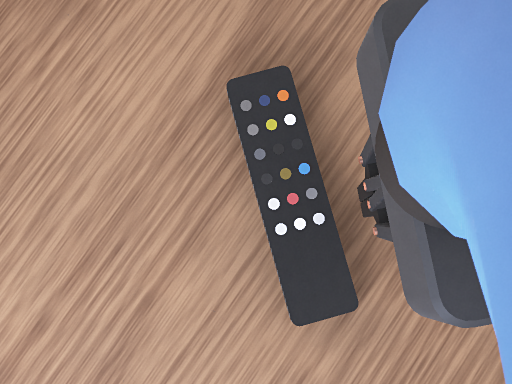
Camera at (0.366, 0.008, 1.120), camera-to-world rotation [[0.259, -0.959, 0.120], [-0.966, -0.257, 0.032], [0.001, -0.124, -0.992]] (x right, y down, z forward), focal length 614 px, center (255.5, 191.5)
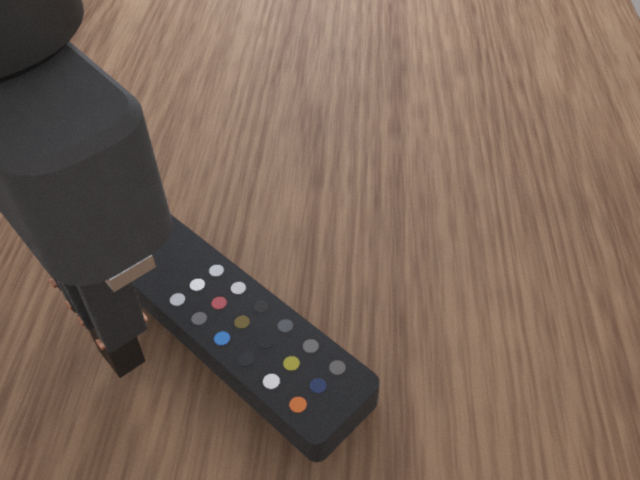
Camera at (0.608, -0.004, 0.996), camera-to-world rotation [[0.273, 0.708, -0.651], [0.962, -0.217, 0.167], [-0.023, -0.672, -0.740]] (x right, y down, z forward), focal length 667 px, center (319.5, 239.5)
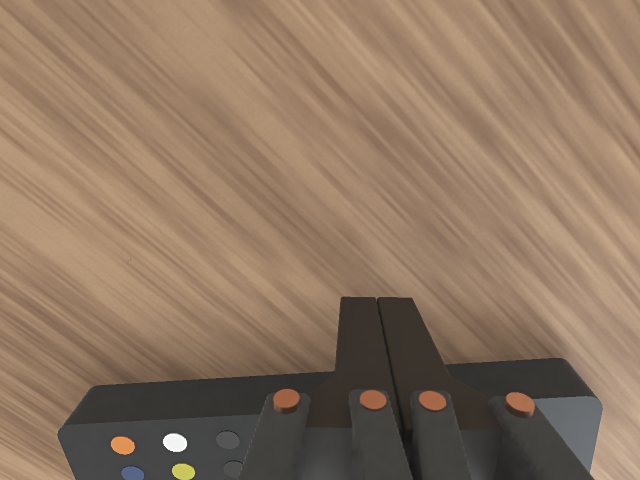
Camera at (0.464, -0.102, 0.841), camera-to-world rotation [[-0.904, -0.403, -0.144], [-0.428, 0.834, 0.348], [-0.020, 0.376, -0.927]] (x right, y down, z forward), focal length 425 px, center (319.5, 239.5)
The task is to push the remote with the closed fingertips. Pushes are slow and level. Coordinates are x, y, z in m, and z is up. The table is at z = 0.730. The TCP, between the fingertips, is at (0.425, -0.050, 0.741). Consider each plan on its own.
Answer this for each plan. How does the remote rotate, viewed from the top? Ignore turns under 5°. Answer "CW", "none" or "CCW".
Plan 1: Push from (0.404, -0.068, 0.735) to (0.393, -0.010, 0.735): CW
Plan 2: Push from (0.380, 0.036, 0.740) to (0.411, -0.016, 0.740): CCW
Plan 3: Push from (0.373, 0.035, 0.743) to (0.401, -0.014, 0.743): CCW
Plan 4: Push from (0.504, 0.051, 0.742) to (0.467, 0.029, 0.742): none
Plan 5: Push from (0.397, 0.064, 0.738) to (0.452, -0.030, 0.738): CW
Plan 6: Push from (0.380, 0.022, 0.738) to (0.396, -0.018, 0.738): CCW
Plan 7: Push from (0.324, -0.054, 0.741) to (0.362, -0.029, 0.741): none
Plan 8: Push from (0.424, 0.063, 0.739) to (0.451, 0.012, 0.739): CW
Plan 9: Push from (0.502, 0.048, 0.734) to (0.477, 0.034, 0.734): none
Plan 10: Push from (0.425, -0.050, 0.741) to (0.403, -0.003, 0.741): CW
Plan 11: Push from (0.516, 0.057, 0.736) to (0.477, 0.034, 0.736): none
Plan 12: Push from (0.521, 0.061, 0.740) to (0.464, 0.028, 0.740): none
